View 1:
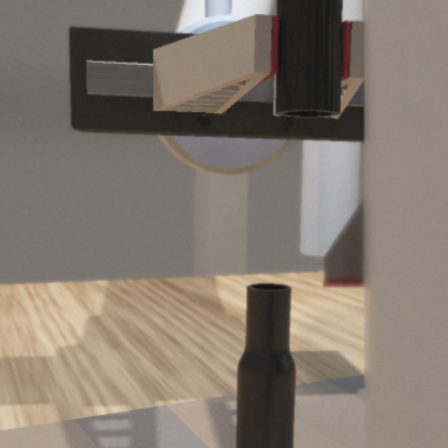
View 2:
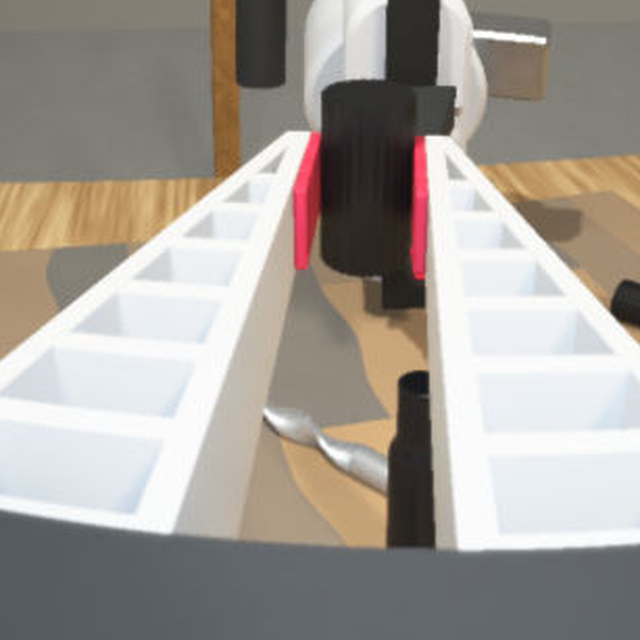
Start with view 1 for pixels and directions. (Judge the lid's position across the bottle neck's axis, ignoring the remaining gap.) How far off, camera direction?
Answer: 21.4 mm too far from the camera.
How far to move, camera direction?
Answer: 21.4 mm toward the camera.
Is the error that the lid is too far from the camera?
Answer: Yes
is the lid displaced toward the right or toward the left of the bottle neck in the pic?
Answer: toward the right
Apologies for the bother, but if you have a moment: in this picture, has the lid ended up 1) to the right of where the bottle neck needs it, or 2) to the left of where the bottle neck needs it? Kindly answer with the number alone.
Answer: 1
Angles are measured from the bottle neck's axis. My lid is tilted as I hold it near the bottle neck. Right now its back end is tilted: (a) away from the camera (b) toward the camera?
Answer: a
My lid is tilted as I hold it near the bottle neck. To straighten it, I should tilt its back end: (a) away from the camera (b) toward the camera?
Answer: b
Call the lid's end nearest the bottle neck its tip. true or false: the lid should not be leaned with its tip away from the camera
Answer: false
